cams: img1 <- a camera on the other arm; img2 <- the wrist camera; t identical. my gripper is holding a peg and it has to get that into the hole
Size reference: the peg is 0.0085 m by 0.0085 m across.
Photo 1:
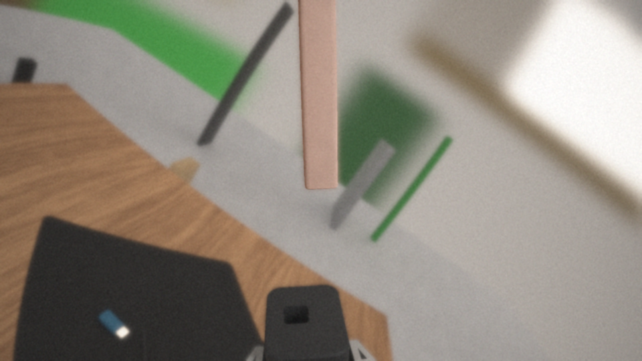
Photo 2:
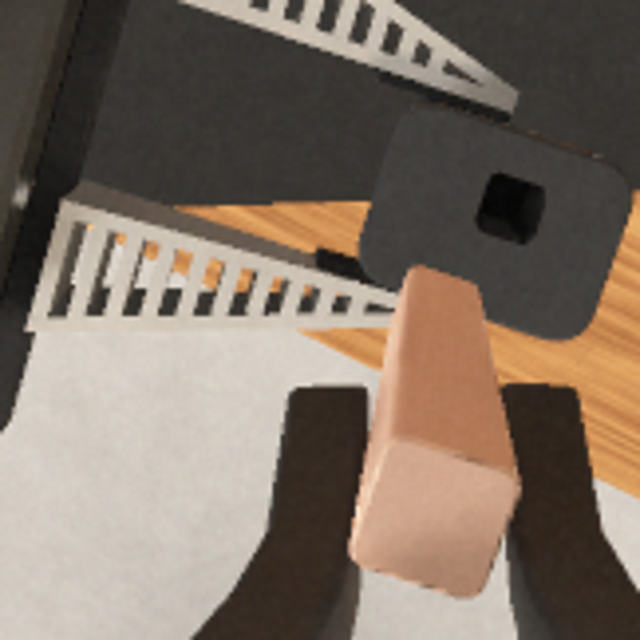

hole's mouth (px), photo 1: (296, 314)
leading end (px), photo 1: (320, 183)
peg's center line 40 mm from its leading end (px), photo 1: (316, 26)
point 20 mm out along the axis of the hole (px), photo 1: (292, 274)
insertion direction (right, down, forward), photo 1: [0.02, 0.93, 0.37]
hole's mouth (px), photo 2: (511, 209)
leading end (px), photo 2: (434, 309)
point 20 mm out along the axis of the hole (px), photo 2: (519, 222)
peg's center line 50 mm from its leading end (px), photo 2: (434, 417)
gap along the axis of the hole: 56.8 mm
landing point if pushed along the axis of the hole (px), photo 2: (434, 248)
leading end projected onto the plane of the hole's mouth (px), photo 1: (323, 330)
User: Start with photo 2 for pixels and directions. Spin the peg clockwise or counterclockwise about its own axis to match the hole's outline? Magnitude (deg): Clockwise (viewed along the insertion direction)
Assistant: counterclockwise, 1°
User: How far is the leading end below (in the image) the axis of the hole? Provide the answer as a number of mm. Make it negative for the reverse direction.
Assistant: 6.1
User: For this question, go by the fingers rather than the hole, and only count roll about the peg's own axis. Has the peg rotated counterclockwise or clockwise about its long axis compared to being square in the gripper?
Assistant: clockwise
